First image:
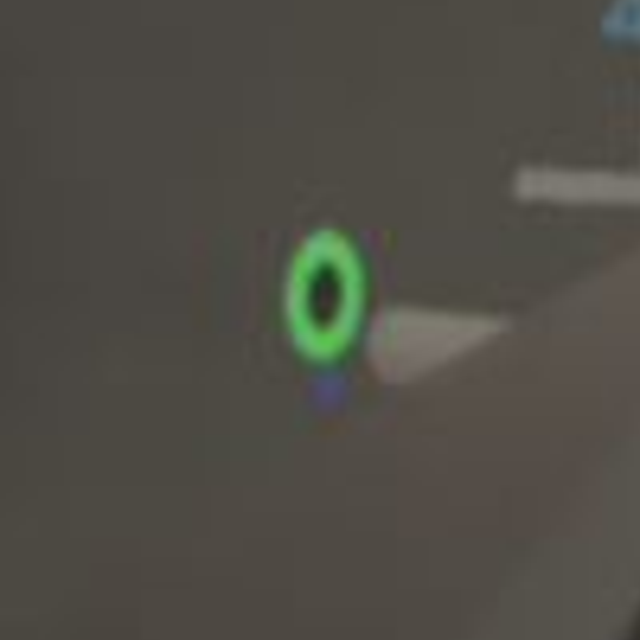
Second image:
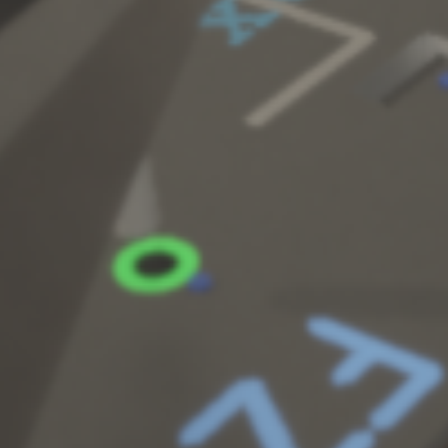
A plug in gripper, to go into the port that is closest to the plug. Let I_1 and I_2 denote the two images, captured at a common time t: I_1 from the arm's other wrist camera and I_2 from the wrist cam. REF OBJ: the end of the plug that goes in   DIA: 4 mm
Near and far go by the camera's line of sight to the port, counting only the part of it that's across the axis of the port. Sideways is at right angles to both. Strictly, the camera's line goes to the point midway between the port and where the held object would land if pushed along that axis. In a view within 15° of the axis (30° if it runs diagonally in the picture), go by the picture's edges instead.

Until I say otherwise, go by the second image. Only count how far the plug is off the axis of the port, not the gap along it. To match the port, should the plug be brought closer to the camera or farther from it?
Farther
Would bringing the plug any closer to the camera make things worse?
Yes
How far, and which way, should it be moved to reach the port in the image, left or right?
1.0 mm right
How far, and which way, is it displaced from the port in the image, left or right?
1.0 mm left
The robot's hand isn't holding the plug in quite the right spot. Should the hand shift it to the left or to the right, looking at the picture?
It should shift it to the right.
